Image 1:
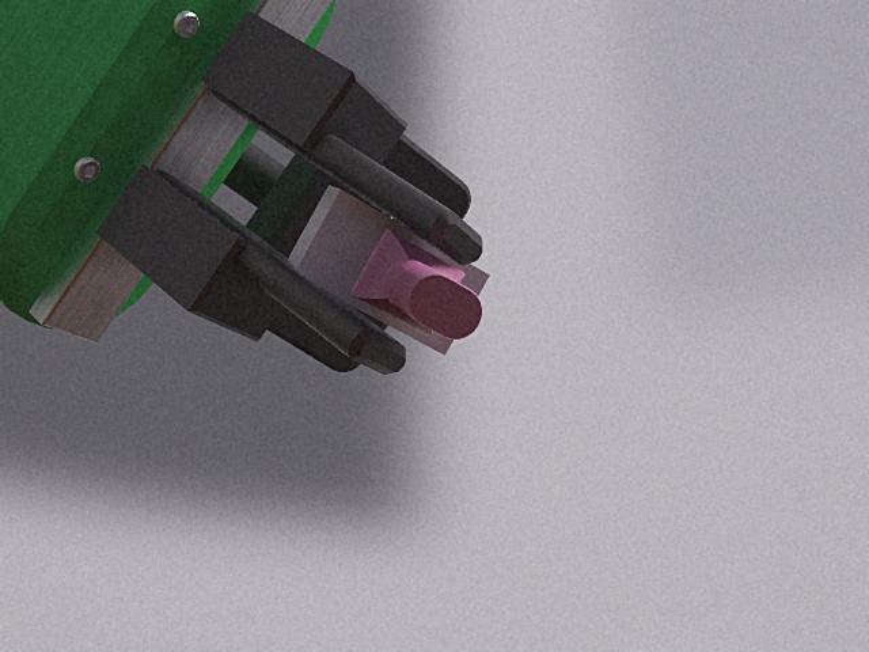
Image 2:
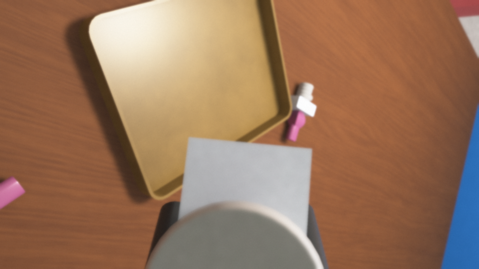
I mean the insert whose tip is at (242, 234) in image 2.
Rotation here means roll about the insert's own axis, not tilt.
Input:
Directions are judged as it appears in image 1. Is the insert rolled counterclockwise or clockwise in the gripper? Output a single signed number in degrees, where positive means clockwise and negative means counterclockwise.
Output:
-6

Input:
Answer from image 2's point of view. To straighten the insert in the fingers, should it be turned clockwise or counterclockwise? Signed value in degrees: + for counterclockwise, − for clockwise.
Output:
6

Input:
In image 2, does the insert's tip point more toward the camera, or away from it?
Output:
Away

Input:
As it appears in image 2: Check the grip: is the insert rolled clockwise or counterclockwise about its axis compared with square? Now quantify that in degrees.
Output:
6° clockwise

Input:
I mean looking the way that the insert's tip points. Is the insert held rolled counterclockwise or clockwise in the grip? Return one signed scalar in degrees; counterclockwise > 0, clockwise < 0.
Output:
-6
